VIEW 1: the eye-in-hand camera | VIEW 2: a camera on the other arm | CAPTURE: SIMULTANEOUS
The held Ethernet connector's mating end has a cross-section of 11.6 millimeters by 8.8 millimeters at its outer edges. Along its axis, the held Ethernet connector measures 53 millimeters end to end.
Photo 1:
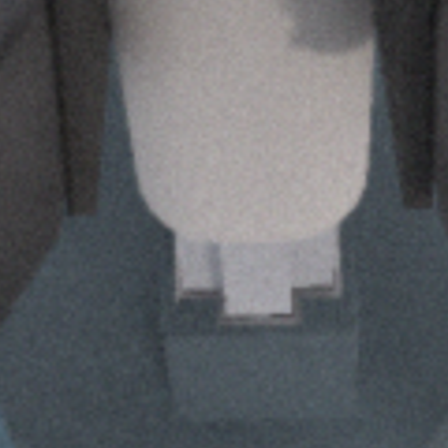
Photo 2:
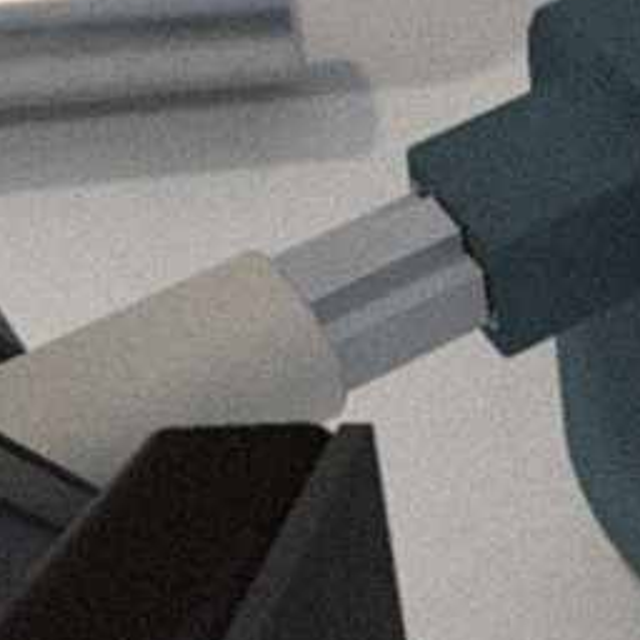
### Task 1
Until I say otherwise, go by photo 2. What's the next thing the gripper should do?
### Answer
It's lined up and straight, so guide it straight in.
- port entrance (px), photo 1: (256, 250)
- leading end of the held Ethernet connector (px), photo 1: (256, 249)
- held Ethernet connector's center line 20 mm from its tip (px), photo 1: (249, 132)
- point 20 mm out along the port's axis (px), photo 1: (249, 132)
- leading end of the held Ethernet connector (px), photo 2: (453, 256)
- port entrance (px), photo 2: (455, 255)
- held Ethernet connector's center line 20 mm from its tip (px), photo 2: (247, 354)
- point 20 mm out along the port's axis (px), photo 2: (249, 354)
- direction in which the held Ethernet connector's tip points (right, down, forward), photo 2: [0.81, -0.44, 0.38]
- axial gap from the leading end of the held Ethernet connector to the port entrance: 0 mm
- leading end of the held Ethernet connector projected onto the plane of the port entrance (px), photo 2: (455, 255)
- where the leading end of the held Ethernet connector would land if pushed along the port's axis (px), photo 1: (256, 250)
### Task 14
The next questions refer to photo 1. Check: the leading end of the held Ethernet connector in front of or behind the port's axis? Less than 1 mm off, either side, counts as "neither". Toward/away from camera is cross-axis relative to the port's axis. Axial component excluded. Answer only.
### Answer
neither
